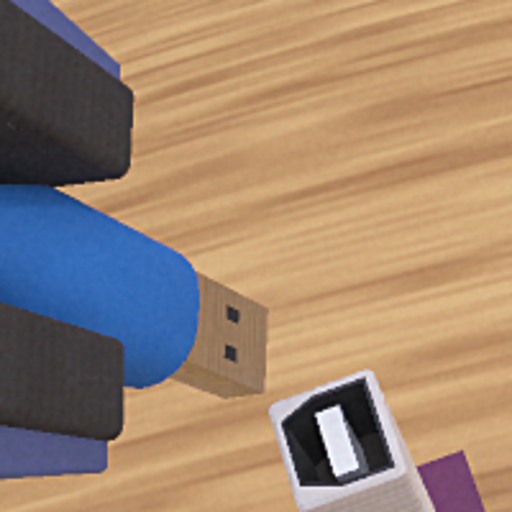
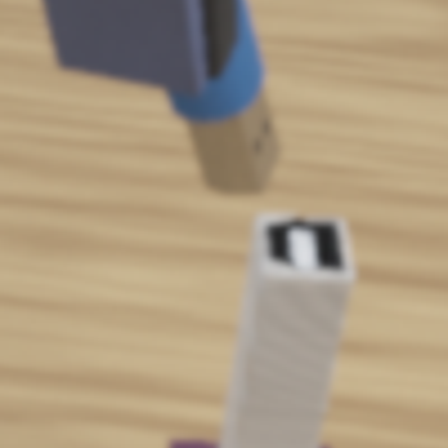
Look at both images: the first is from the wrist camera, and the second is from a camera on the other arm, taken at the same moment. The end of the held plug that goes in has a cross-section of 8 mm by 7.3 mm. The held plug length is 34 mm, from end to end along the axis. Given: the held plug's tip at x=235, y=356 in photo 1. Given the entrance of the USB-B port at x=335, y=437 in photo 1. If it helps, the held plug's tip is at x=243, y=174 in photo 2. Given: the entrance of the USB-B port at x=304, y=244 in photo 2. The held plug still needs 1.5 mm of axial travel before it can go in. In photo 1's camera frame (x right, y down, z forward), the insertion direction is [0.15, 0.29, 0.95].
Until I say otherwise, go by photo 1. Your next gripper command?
Swing the held plug's rear end 19 degrees to the right and 6 degrees toward the top of the picture, pivoting on its leading end. Turn it 21 degrees anticlockwise, as seen from its rear end. Shift the held plug 9.2 mm to the right and 7.9 mm toward the bottom of the picture. Then push it straight in.
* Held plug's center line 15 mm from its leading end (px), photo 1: x=130, y=310
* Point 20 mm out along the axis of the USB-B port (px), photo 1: x=279, y=343
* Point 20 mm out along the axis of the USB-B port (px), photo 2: x=331, y=94
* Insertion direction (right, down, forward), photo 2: [-0.10, 0.79, 0.60]
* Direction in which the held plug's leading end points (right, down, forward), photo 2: [0.24, 0.76, 0.61]
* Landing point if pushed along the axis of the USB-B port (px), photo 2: x=241, y=185
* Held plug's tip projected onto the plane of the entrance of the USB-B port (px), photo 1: x=239, y=363

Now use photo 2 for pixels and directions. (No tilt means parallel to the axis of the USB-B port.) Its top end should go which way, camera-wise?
Away from the camera.

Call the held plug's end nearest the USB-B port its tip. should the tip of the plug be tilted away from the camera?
no

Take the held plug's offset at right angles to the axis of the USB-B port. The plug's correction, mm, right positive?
8.1 mm

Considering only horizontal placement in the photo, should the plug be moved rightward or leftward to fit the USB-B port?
It should be moved rightward.
